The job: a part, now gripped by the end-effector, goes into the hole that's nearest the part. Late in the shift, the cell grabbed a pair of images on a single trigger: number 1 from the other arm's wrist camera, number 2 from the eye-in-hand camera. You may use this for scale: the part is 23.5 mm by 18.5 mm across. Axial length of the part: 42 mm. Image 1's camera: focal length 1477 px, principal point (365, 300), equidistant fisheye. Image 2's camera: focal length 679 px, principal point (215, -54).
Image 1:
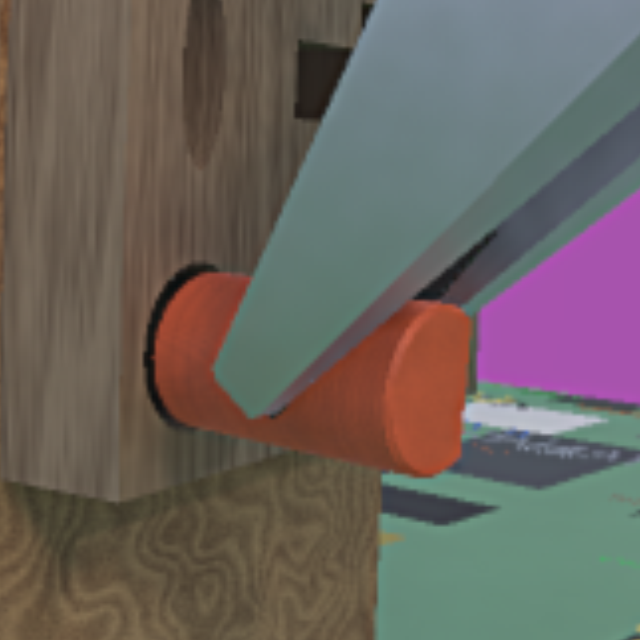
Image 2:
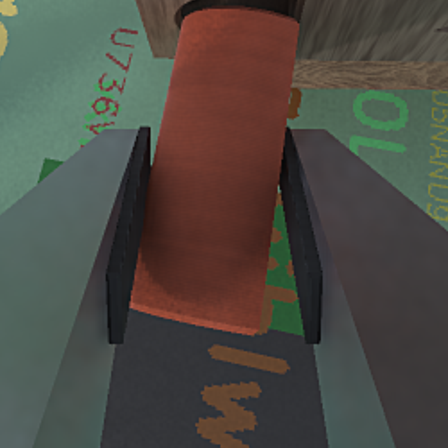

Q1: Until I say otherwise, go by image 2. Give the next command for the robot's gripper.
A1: Swing the part's back end 9 deg to the right, pivoting on its tip. Then guide it straight in.
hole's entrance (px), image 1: (195, 347)
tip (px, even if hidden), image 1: (206, 349)
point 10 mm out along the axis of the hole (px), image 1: (251, 354)
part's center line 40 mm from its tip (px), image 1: (426, 390)
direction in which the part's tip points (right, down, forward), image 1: [-0.80, -0.12, 0.59]
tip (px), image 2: (253, 32)
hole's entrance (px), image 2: (252, 21)
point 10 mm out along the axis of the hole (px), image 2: (252, 80)
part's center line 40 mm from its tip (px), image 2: (209, 302)
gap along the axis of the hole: 1.9 mm
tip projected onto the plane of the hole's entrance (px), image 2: (253, 21)
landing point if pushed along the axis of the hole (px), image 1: (195, 348)
